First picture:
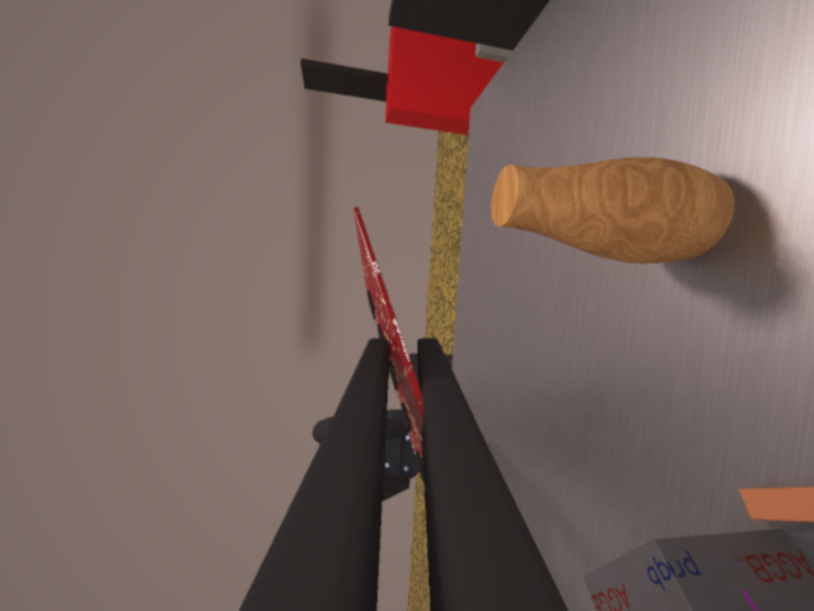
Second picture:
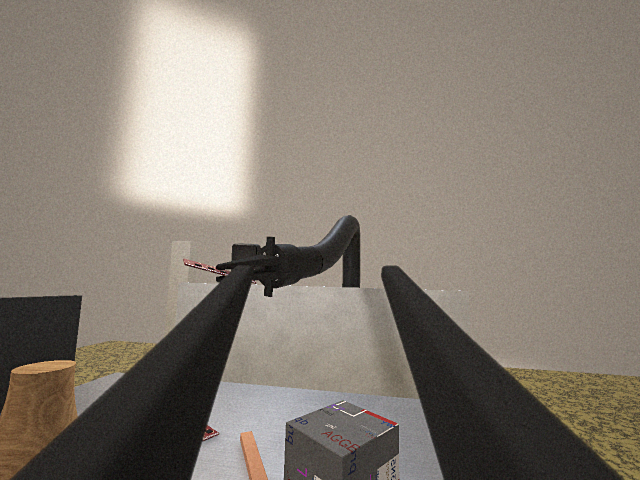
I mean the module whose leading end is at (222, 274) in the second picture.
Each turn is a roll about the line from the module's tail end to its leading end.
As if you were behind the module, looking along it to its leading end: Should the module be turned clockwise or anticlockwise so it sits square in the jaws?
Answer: Clockwise

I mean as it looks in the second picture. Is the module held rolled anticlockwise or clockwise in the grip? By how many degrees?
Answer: Clockwise, 17 deg

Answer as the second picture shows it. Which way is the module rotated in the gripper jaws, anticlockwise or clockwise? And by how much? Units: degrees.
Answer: Clockwise, 17 deg
